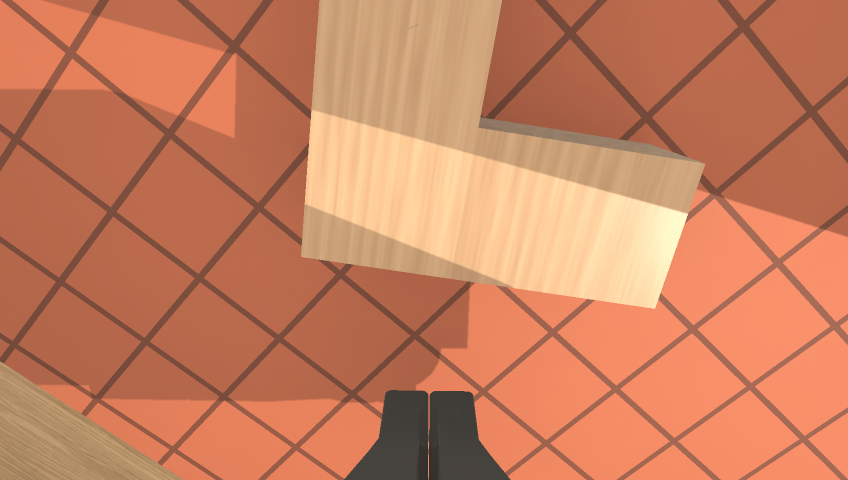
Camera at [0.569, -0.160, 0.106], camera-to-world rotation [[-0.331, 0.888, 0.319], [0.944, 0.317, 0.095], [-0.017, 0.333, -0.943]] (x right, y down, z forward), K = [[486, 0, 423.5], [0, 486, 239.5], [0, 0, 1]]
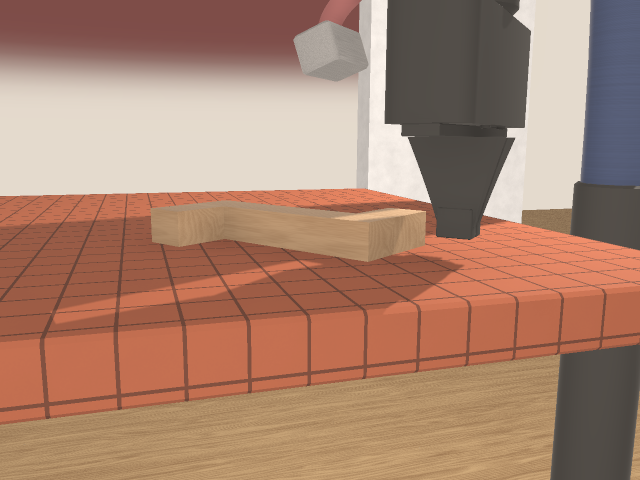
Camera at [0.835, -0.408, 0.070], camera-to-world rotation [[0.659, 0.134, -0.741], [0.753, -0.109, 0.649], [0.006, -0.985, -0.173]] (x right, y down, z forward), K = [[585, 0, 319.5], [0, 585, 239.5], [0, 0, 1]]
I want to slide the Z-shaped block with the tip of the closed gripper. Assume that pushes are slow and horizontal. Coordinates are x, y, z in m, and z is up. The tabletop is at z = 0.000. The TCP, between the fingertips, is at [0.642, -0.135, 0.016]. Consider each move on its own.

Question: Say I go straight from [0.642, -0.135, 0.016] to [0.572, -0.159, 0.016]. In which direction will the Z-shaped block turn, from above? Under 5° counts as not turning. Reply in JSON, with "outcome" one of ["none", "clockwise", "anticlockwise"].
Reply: {"outcome": "none"}

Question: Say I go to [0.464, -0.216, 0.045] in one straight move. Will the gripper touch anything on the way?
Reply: Yes.

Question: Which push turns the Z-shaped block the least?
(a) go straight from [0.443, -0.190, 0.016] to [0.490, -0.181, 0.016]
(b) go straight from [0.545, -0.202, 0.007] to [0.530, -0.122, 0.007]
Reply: (a)

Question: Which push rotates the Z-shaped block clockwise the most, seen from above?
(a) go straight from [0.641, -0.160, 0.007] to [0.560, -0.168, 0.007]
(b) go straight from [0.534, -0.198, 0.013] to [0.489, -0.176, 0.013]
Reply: (b)

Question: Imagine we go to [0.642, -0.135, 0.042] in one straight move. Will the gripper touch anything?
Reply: No.

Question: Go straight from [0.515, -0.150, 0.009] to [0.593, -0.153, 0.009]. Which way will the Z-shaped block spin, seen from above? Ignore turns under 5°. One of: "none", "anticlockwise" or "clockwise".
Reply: clockwise

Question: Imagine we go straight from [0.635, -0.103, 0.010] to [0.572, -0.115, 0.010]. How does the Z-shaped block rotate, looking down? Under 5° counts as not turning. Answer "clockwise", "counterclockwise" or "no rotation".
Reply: counterclockwise

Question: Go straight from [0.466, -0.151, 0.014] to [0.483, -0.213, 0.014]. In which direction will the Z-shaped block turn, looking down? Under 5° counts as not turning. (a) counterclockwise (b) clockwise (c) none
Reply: a

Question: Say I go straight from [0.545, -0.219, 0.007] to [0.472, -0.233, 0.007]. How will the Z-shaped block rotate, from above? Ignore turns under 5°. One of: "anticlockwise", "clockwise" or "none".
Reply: clockwise

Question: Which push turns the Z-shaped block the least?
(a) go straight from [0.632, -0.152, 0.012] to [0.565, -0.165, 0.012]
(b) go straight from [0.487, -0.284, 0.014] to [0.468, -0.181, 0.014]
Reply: (a)

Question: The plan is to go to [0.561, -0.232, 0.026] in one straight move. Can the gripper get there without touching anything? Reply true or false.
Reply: false

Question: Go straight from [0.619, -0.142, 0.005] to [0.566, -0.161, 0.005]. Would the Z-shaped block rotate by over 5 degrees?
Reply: No

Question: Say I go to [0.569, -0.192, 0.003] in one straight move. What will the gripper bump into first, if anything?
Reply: The Z-shaped block
